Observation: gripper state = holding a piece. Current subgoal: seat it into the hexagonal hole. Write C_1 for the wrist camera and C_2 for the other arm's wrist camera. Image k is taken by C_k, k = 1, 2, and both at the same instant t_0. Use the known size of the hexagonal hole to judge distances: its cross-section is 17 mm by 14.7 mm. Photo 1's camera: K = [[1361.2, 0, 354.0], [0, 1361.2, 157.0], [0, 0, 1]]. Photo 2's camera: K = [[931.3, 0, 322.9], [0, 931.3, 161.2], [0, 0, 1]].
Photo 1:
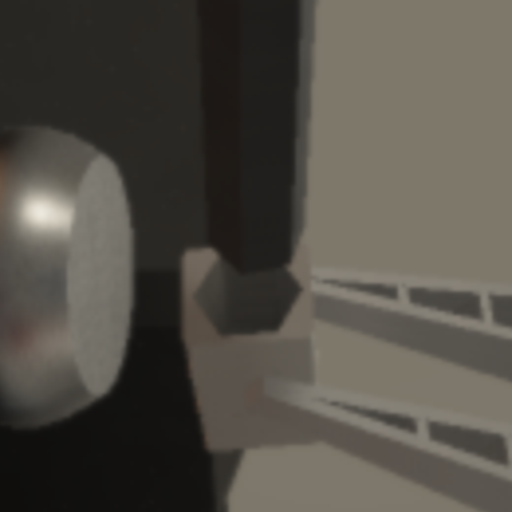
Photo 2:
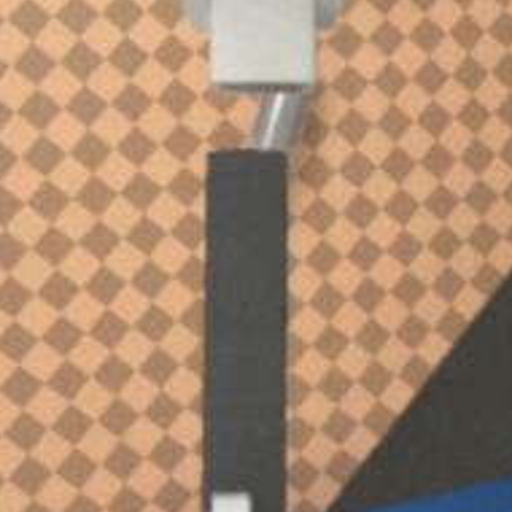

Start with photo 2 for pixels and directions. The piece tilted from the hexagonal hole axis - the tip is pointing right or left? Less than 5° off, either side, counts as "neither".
neither
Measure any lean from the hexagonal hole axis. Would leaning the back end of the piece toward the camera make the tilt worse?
Yes
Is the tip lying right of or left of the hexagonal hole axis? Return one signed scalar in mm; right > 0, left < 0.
-2.5
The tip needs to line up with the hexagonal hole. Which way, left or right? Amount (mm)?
right, 2.5 mm
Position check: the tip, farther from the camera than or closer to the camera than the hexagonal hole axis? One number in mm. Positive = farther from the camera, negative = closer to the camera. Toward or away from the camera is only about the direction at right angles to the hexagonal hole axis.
-2.2
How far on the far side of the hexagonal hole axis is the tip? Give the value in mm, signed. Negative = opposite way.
-2.2
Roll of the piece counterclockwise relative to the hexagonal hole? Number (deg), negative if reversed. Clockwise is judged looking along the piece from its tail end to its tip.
11
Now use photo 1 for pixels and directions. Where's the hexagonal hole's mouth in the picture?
[247, 292]
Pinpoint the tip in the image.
[256, 235]
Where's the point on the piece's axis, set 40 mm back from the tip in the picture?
[257, 48]
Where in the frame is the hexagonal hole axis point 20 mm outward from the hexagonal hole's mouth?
[237, 216]
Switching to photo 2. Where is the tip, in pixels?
[247, 153]
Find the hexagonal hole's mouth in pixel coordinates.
[262, 87]
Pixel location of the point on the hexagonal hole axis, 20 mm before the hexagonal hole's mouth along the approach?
[262, 204]
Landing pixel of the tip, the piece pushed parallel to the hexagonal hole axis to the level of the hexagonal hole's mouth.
[247, 86]
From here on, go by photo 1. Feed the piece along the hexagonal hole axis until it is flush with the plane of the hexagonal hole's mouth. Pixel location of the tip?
[261, 277]
